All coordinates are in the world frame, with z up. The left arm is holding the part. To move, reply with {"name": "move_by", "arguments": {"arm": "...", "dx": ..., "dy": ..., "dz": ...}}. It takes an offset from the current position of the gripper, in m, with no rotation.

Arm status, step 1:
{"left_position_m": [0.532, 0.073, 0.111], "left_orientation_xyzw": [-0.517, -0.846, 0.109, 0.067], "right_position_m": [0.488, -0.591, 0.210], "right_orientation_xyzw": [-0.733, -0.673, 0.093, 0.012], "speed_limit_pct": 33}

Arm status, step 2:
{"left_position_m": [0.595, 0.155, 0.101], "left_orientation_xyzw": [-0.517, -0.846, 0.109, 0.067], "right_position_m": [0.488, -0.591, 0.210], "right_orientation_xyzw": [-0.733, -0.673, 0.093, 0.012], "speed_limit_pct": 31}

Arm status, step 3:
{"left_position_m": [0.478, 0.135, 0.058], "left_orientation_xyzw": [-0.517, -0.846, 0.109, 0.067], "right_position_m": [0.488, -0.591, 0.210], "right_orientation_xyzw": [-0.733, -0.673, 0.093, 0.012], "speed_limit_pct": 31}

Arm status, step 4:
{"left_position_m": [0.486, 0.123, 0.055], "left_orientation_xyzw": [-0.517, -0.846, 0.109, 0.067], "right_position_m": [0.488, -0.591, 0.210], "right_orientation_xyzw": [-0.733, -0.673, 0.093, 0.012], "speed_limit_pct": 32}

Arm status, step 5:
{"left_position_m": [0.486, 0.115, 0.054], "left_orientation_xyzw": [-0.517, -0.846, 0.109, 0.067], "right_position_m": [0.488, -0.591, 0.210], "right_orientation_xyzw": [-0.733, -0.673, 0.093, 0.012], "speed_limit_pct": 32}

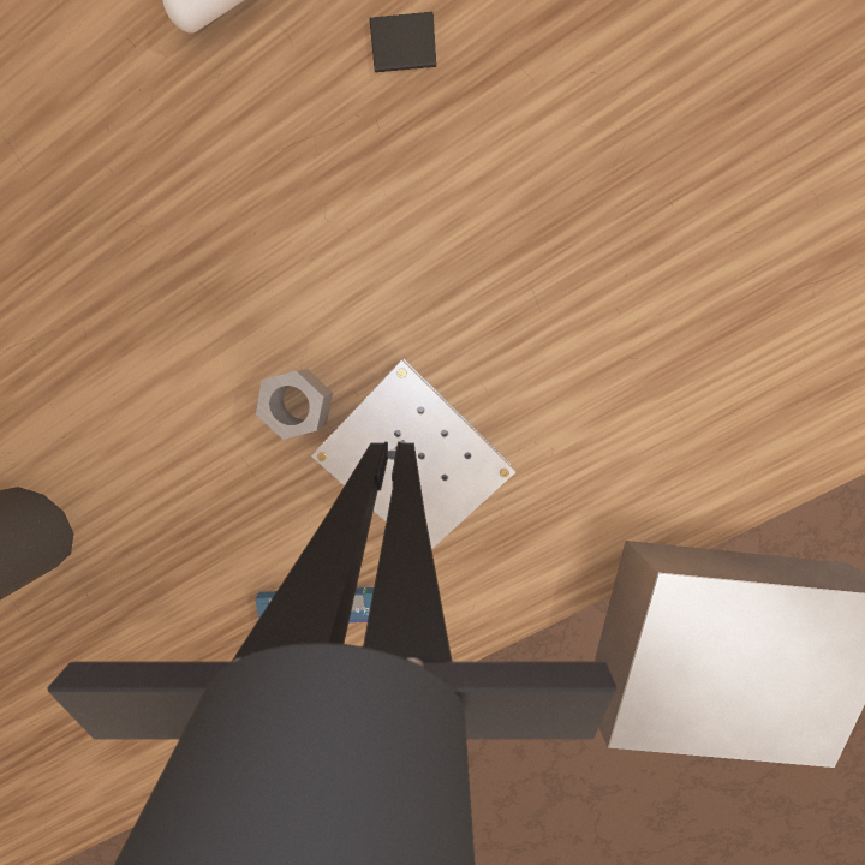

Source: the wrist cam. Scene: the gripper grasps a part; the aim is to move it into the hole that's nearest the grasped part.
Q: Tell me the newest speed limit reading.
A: 32%
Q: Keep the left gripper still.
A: {"name": "move_by", "arguments": {"arm": "left", "dx": 0.000, "dy": 0.000, "dz": 0.000}}
